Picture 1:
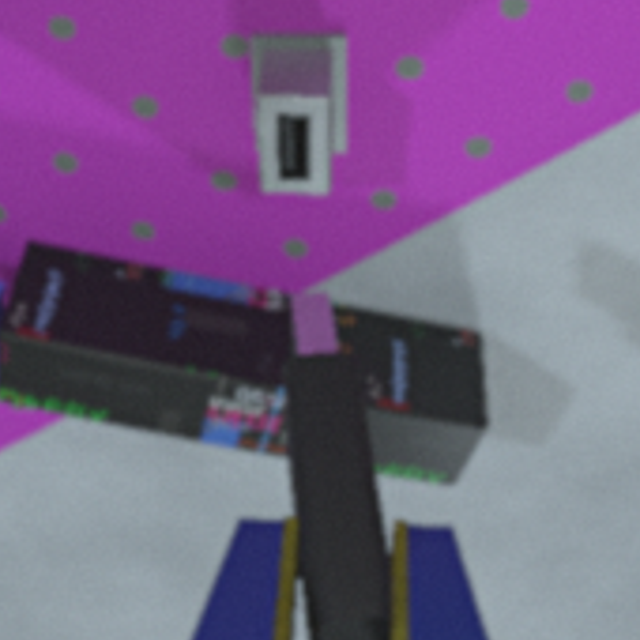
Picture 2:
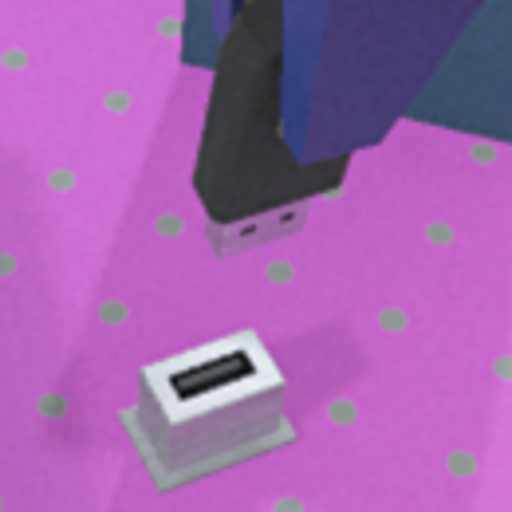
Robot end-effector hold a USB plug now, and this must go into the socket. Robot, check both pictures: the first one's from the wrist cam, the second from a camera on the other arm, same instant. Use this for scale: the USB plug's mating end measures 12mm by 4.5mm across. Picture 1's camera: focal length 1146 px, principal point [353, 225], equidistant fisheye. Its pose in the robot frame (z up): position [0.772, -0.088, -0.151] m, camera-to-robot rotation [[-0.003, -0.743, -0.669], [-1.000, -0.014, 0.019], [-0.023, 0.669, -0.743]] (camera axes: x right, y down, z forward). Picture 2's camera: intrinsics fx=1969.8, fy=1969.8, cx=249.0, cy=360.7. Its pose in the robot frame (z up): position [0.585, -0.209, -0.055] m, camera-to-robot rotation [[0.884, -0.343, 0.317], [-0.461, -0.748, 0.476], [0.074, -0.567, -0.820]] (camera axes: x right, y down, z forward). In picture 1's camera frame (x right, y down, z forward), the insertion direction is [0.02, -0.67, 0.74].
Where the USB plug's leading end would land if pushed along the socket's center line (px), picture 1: [323, 142]
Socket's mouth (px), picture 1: [294, 148]
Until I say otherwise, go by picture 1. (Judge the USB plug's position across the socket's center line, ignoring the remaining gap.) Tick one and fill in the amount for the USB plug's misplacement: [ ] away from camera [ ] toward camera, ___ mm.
Toward camera, 1.5 mm
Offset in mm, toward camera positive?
1.5 mm
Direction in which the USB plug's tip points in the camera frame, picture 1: [-0.12, -0.66, 0.74]
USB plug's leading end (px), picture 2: [253, 232]
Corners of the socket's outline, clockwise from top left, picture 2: [164, 376], [244, 346], [260, 373], [180, 403]
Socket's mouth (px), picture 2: [212, 374]
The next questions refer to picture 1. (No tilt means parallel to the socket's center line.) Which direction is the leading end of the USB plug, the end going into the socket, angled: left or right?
left
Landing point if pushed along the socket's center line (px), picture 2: [233, 395]
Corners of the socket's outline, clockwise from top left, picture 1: [275, 113], [310, 114], [311, 181], [278, 180]
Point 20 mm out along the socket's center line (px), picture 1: [284, 240]
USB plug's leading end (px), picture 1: [310, 325]
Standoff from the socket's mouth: 36.6 mm
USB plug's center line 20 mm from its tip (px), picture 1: [327, 456]
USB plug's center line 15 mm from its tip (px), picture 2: [271, 167]
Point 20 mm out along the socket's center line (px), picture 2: [221, 290]
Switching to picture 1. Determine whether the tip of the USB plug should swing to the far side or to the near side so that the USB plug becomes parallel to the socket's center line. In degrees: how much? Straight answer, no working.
Near side, 1°
